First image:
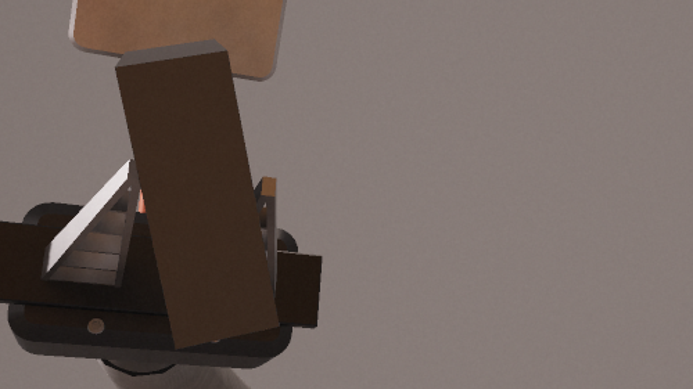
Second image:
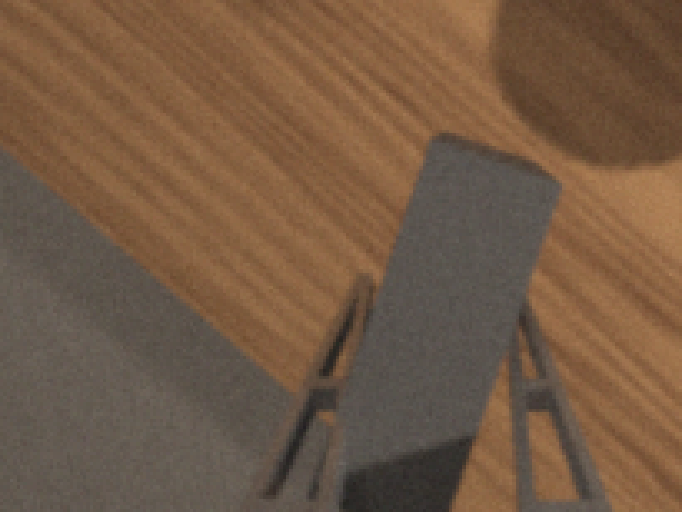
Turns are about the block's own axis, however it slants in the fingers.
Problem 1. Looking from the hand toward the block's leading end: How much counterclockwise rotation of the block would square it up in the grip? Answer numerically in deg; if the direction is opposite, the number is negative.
+19
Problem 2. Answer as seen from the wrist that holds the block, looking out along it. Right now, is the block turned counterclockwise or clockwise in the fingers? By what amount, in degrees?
clockwise, 19°
